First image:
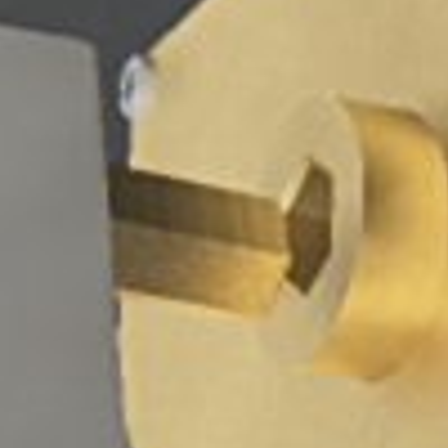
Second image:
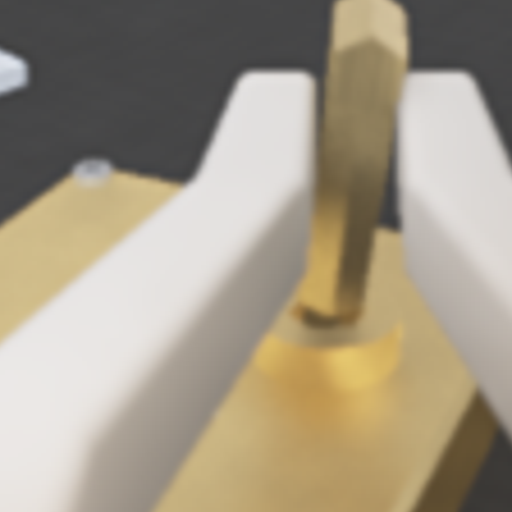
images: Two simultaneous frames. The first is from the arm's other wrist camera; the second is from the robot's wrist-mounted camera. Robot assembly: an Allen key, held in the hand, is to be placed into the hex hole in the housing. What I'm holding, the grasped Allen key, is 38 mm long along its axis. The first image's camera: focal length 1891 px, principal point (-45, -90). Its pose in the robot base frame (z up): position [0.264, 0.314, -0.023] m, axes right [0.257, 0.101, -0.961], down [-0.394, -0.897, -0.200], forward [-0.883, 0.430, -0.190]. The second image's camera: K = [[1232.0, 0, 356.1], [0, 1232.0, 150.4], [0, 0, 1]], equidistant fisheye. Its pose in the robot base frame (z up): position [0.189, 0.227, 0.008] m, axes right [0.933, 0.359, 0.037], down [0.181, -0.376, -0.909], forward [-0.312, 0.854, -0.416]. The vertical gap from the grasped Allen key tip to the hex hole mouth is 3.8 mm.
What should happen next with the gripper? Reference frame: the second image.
Tilt the Allen key's back end 5.9° left and 2.1° away from the camera, pivoting on its tip. Twist it 21.0° clockwise, as seen from its back end. Move the Allen key 4 mm away from the camera. Then slide it straight in.
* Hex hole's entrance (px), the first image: (302, 228)
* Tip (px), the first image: (262, 262)
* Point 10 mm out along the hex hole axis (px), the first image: (174, 205)
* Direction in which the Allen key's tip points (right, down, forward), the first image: [0.93, 0.24, 0.28]
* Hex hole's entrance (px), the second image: (326, 307)
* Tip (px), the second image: (330, 298)
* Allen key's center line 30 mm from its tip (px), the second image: (363, 84)
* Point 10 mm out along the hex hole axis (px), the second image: (328, 240)
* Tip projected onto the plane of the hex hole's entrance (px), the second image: (329, 323)
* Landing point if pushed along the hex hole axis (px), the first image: (312, 271)
